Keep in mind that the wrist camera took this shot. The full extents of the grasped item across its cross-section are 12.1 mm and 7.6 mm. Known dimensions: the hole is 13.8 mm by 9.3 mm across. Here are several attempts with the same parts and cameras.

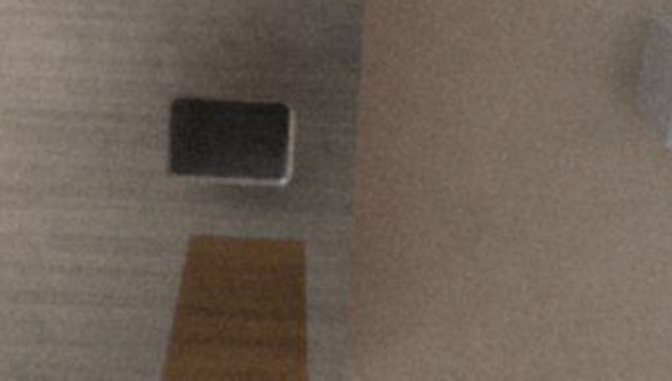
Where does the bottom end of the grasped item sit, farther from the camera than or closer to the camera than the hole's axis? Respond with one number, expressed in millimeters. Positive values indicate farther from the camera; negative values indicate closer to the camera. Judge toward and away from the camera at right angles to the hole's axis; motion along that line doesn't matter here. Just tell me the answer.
9.3
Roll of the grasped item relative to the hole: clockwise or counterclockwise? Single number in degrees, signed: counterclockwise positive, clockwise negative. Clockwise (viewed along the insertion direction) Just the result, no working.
0
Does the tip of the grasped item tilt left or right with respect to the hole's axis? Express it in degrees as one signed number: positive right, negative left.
0
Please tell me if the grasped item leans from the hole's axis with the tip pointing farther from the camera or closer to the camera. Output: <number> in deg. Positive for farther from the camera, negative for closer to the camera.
0
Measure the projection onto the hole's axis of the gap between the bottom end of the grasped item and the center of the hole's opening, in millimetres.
12.2 mm

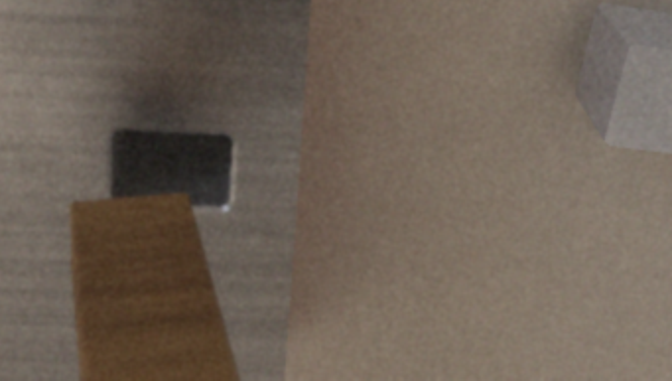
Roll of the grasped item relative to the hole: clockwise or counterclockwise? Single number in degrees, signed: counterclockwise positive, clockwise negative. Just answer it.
1
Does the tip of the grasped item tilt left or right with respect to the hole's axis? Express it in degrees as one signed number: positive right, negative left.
-11
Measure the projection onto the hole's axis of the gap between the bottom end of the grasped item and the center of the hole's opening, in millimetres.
12.4 mm

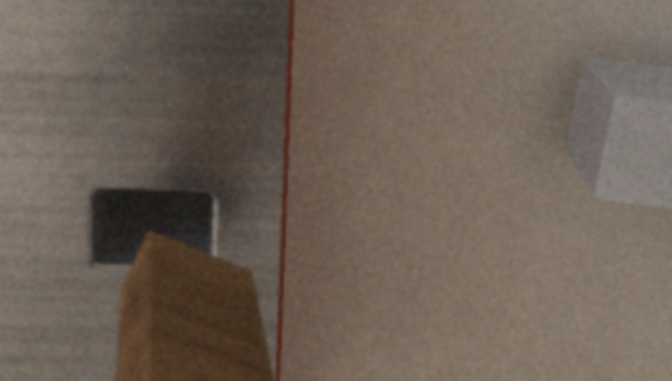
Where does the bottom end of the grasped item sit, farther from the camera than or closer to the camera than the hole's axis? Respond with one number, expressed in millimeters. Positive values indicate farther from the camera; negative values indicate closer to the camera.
0.4
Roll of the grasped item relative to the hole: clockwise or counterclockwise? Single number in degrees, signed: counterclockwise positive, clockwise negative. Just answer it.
-23
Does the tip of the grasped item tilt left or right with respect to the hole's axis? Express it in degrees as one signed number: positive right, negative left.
-4
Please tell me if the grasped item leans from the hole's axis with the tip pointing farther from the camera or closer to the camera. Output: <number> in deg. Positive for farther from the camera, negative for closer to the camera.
5
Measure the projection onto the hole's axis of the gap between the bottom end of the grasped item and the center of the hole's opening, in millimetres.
9.3 mm
